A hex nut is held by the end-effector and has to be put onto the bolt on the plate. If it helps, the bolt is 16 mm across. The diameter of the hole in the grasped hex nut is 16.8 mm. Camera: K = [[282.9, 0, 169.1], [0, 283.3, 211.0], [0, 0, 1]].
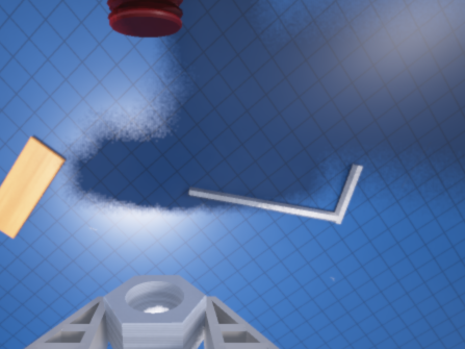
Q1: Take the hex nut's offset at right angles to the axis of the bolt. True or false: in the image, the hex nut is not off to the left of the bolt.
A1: True

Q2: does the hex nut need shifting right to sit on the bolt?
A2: no

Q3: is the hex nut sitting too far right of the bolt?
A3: yes

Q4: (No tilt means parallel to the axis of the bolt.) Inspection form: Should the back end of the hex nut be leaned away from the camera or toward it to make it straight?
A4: The back end should be leaned 3.7° away from the camera.

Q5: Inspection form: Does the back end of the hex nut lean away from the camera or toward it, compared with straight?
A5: The back end leans 3.7° toward the camera.

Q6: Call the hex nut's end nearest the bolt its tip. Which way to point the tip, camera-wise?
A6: Toward the camera.
